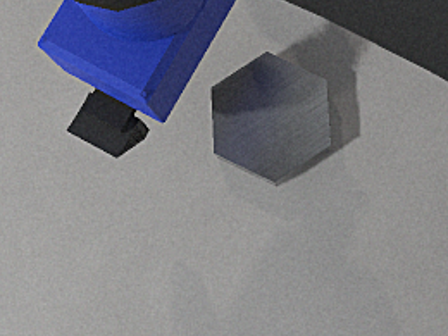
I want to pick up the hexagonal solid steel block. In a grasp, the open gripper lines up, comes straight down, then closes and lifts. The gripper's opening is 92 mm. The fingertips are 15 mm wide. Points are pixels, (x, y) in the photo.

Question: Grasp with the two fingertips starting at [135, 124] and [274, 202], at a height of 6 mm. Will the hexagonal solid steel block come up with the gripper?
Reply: No
